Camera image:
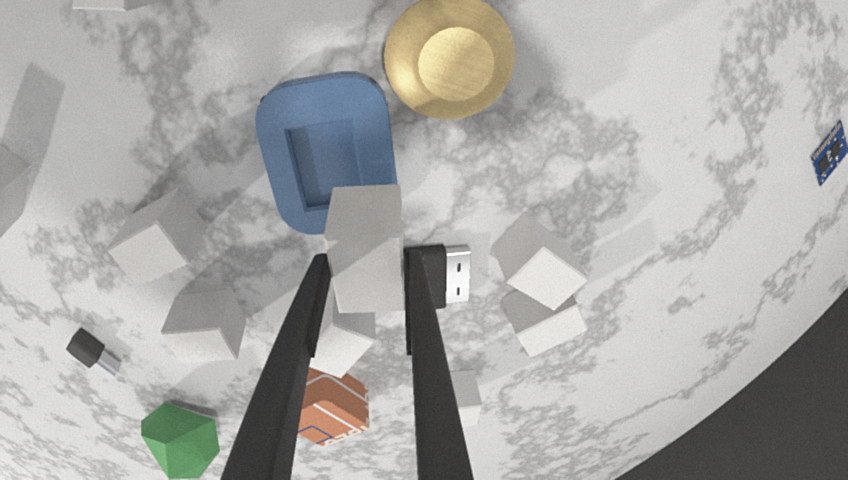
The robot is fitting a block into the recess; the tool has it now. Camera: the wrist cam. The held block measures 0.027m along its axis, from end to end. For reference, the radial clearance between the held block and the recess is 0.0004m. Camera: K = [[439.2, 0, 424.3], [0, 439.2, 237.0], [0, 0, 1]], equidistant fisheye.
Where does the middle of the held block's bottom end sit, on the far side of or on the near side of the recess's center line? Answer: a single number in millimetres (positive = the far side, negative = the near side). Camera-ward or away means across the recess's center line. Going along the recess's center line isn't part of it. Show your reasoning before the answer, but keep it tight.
Leading end at (370, 223), recess at (326, 167)
Gap along the axis ≈ 20.0 mm
Pushed straight in, it lands at (369, 195)
Its miss has a component of 25.2 px to the far side
Scale that way ≈ 2.34 px/mm
Offset = 25.2 / 2.34 = 10.8 mm
Answer: 10.8

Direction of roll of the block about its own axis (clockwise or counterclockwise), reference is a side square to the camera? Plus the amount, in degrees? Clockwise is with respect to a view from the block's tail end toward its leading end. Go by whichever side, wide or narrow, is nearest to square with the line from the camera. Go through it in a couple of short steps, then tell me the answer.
Across its leading end, its midline runs from (341, 224) to (399, 222)
Square to the camera, that would run from (341, 221) to (399, 225)
So it's rolled about 7° counterclockwise
Answer: Counterclockwise, 7 degrees

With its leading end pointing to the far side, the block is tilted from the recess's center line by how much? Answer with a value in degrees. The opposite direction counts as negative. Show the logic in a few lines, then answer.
Leading end at (370, 223)
20 mm back along its center line: (368, 262)
If it were straight, that would be at (371, 258)
The difference has a component of 4.1 px to the far side
At about 2.55 px/mm, that's 4.1 / 2.55 = 1.6 mm
Its tail end leans asin(1.6 / 20) = 5° that way, so its leading end points to the near side
Answer: -5

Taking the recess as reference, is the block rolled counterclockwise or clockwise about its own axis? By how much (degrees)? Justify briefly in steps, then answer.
Across its leading end, its midline runs from (341, 224) to (399, 222)
Matched to the recess, that would run from (342, 226) to (399, 220)
So it's rolled about 4° clockwise
Answer: Clockwise, 4 degrees

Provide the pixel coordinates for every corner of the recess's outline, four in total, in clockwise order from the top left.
(287, 131), (350, 121), (363, 201), (306, 209)

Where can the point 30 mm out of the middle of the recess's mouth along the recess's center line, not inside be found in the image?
(319, 209)

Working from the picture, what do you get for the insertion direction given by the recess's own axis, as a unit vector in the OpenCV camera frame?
[-0.12, -0.57, 0.81]

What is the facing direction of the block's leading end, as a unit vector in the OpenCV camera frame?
[-0.06, -0.63, 0.77]

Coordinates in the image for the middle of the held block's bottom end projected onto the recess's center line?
(322, 193)

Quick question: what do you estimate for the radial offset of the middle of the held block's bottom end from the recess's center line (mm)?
20.2 mm
